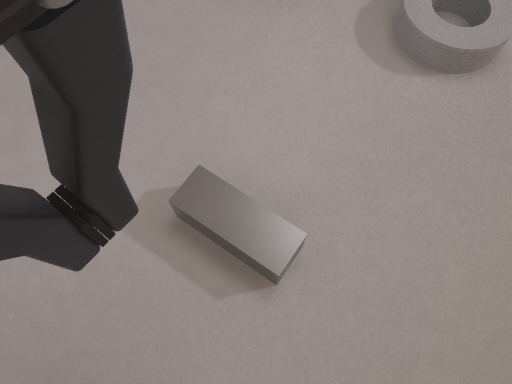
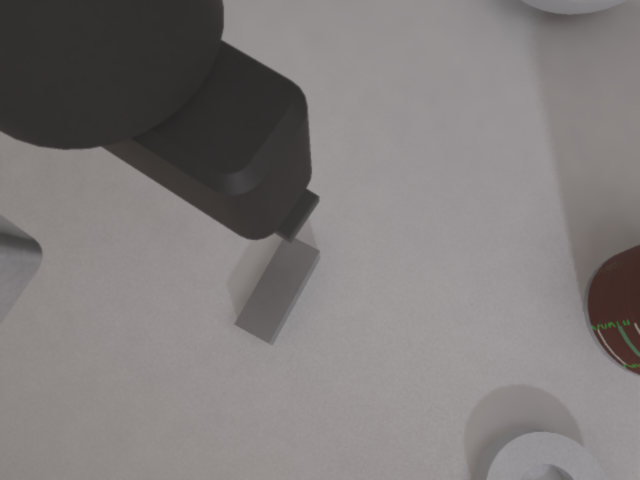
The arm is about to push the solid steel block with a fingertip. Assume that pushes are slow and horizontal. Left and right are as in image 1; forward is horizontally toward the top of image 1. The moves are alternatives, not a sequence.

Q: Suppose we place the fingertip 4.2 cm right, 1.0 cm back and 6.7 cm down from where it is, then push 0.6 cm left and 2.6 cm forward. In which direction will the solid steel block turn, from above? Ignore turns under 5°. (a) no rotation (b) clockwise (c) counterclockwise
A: c

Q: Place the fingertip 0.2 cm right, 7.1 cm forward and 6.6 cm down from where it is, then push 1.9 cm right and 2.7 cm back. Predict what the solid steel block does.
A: It slides along with almost no turn.
